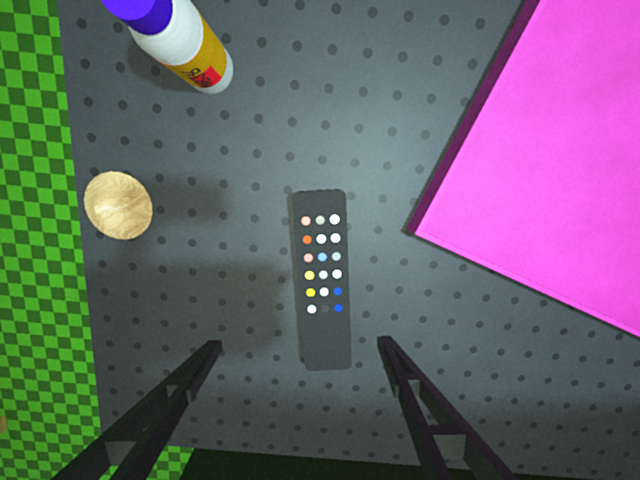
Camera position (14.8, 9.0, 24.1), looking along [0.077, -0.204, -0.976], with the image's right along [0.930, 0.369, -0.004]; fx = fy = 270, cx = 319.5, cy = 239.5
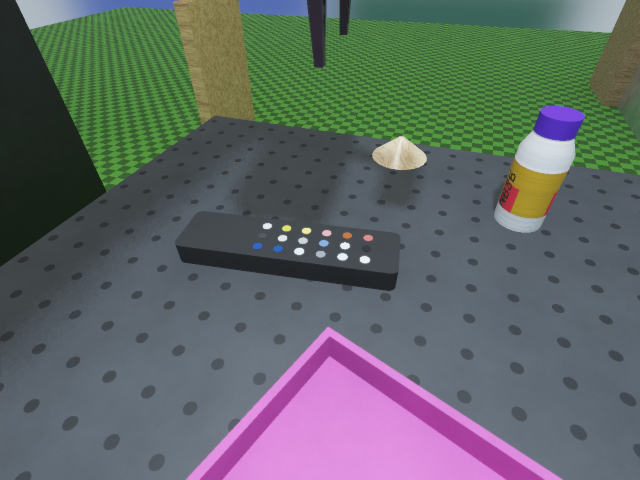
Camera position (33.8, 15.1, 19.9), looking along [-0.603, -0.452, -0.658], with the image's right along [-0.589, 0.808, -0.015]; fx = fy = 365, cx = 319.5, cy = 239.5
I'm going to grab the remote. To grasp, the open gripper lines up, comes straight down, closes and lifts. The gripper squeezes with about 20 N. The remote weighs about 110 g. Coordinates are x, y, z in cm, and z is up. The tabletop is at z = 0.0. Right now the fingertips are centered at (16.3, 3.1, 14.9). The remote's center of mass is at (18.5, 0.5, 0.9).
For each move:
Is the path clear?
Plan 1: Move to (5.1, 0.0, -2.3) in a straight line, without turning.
No.
